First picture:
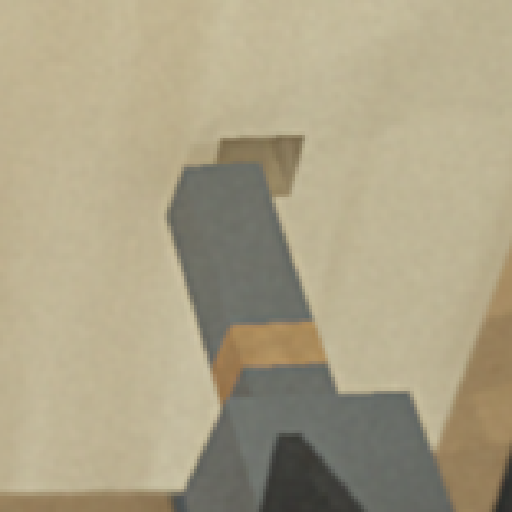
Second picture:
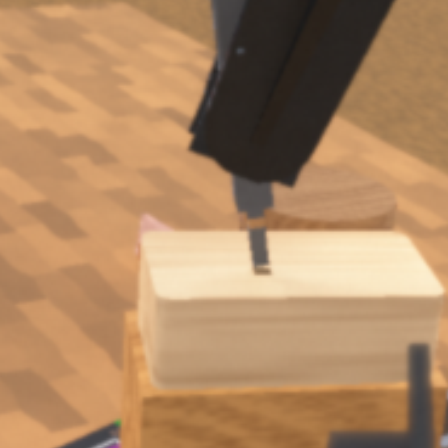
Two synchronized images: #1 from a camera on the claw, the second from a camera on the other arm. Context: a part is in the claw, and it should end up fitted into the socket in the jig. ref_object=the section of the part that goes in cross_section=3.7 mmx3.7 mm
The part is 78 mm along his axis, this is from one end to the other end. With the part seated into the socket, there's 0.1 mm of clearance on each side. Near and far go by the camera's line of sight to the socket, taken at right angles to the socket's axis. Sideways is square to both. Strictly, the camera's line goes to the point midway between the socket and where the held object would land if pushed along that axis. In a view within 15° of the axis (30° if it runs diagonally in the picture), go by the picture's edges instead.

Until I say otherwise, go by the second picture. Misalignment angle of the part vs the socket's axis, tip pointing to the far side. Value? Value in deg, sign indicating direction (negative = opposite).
+6
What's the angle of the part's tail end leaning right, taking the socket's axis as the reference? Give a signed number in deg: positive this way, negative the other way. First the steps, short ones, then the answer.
Tip at [260, 262]
50 mm back along its center line: [236, 45]
If it were straight, that would be at [278, 38]
The difference has a component of 41.6 px left
At about 4.95 px/mm, that's 41.6 / 4.95 = 8.4 mm
Its tail end leans asin(8.4 / 50) = 10° that way, so its tip points right
So: -10
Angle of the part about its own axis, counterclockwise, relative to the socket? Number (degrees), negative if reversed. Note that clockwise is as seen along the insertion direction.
-3
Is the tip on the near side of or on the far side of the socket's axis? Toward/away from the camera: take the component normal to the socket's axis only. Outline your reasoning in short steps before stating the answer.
The second picture: tip at [260, 262], socket at [262, 271]
The first picture: tip at [211, 187], socket at [255, 167]
Let g be the gap along the axis, d the offset away from the second picture's camera, and s the offset to the right in the second picture
s ≈ -0.6 mm
In the second picture it looks 2.0 mm out along the axis: 0.91 g + 0.41 d = 2.0
In the first picture it looks -2.2 mm across the axis (right is positive): -0.82 d + 0.58 s = -2.2
Solving: g = 1.2 mm, d = 2.3 mm
So: far side
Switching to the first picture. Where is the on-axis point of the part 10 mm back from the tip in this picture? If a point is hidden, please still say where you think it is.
[264, 355]
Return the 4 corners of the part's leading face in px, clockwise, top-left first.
[181, 164], [259, 160], [240, 209], [164, 213]
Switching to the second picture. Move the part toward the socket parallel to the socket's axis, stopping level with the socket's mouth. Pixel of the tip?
[260, 267]
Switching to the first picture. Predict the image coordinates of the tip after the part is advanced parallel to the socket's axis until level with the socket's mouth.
[206, 172]
